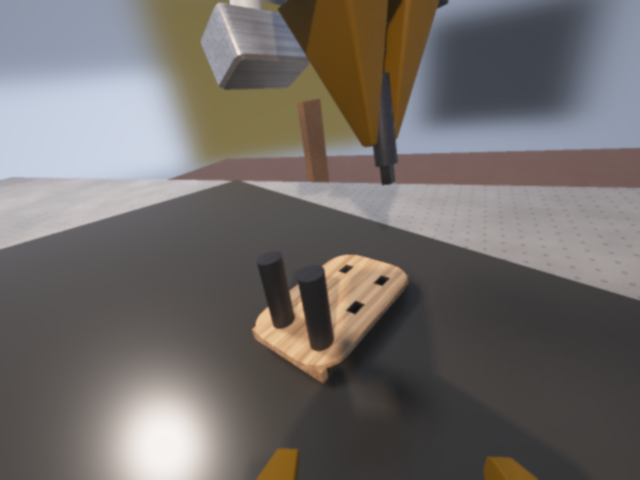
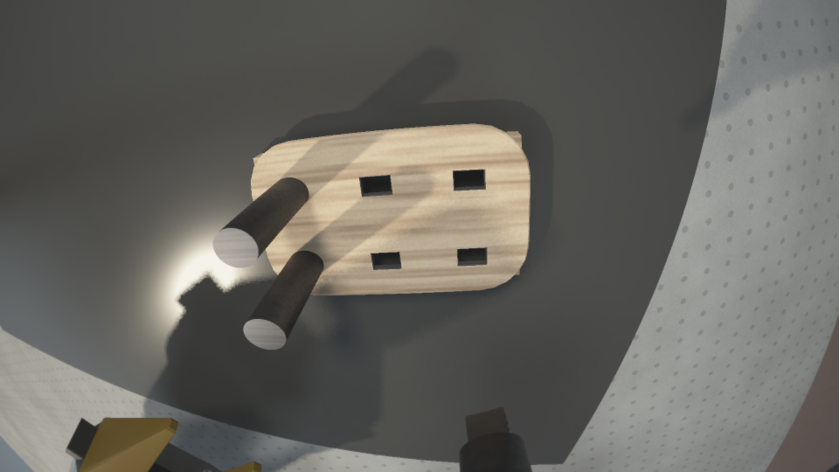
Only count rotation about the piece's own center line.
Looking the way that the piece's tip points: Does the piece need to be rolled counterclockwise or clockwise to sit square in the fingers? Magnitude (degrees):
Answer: clockwise, 20.0°

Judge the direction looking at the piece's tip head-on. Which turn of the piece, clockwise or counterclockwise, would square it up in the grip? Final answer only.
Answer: counterclockwise

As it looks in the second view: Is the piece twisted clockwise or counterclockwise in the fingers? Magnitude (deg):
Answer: counterclockwise, 20.0°

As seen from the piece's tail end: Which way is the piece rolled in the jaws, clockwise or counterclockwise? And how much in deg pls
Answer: counterclockwise, 20.0°
